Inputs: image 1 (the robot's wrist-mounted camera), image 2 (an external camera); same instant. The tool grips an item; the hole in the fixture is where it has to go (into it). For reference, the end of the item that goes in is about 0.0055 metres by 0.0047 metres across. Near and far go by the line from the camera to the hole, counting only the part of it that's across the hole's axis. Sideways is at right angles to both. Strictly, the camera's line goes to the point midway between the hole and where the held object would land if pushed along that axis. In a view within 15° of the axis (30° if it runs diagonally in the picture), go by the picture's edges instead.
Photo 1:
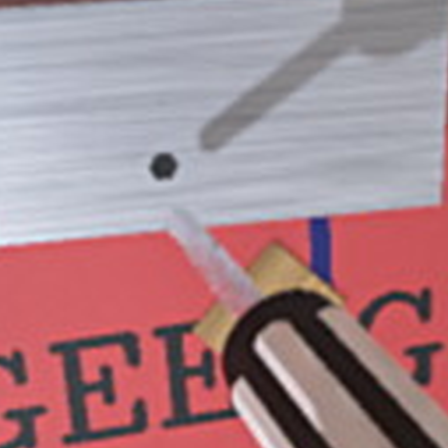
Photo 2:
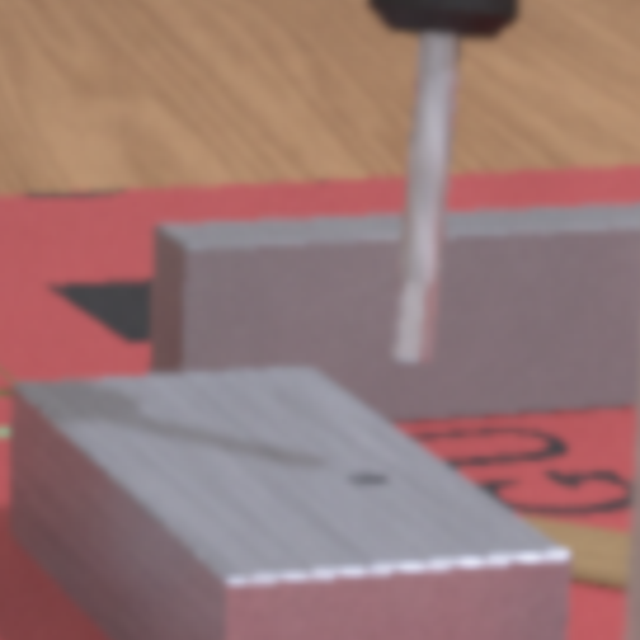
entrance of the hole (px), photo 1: x=163, y=166
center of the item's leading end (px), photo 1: x=178, y=219
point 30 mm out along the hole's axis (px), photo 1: x=191, y=217
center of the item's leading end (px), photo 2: x=411, y=360
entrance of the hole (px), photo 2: x=367, y=479
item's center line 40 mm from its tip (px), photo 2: x=439, y=49
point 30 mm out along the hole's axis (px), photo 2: x=377, y=252
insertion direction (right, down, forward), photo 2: [-0.05, 0.96, 0.26]
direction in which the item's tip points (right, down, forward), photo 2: [-0.09, 0.99, 0.05]
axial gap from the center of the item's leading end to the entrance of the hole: 16 mm
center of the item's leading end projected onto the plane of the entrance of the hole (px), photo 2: x=405, y=476
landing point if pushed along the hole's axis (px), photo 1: x=164, y=193
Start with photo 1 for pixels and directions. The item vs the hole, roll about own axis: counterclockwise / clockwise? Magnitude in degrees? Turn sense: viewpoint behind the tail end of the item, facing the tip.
Can't tell exactly from this view: somewhere between 8.0 deg clockwise and 23.0 deg counterclockwise. A closer look or another angle would help.
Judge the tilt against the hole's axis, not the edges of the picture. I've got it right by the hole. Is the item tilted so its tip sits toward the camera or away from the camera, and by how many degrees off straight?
Tip toward the camera, 10.6°
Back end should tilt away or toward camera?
toward
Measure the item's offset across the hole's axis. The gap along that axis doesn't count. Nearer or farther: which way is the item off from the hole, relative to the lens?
Farther
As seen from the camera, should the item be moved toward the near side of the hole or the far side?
near
